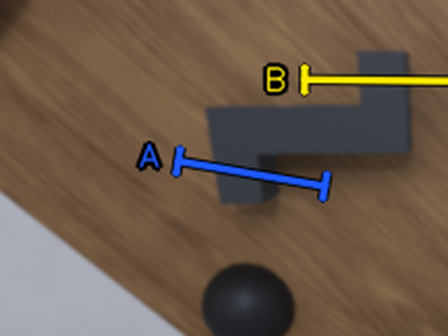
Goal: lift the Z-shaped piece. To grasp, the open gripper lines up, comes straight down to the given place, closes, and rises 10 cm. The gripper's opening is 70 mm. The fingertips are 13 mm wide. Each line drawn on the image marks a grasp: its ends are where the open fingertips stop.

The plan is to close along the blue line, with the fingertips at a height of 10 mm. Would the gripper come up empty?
No.
